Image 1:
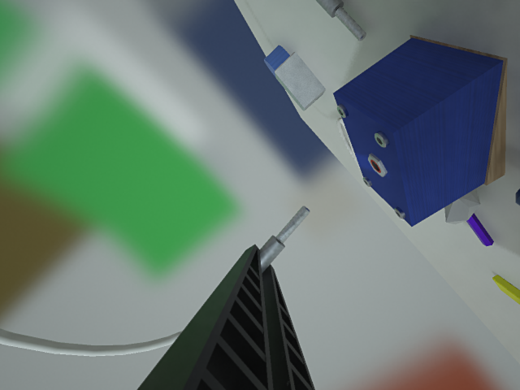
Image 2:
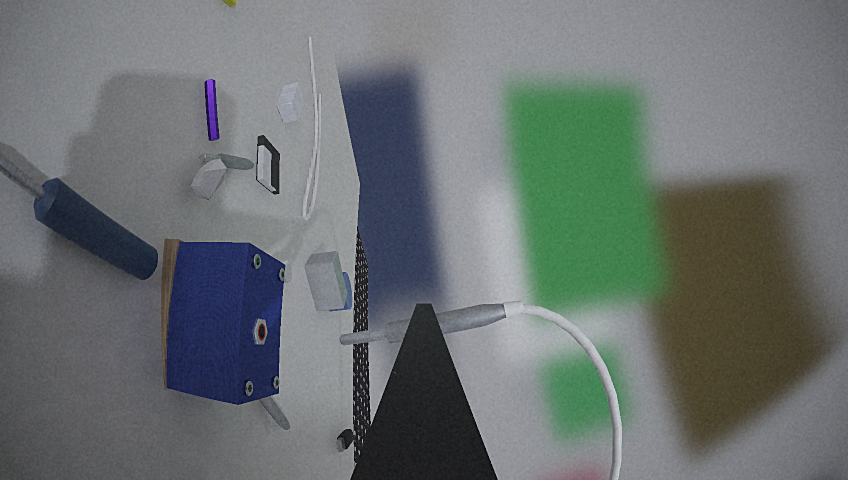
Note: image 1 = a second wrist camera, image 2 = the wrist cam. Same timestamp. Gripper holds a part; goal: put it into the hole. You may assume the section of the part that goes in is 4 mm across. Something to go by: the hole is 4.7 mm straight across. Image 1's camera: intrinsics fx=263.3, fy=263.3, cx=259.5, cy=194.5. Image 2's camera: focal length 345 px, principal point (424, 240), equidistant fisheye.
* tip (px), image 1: (307, 208)
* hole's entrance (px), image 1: (375, 166)
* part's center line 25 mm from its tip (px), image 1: (267, 253)
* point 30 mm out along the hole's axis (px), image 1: (311, 207)
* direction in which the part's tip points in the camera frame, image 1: [0.64, -0.76, -0.08]
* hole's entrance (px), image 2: (261, 331)
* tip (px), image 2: (341, 340)
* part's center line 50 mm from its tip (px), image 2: (484, 314)
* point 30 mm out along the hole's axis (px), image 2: (337, 337)
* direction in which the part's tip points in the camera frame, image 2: [-0.96, 0.23, 0.16]
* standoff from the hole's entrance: 31.3 mm
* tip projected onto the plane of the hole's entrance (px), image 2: (262, 334)
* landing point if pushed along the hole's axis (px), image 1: (374, 164)

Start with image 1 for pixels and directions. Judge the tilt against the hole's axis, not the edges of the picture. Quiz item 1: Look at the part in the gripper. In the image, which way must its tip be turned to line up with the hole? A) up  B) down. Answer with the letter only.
B

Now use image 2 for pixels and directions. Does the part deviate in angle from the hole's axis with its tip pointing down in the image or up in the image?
down
